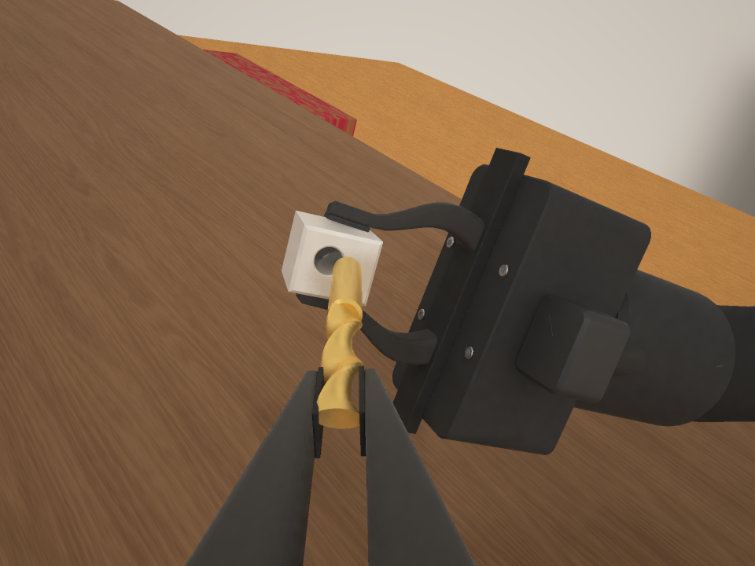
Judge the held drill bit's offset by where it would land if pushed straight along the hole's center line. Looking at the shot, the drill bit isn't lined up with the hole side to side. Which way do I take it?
Left
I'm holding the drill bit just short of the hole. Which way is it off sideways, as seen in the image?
Right.
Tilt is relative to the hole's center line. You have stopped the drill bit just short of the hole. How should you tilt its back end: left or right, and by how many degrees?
Right, 12°
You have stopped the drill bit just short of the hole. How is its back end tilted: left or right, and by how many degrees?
Left, 12°
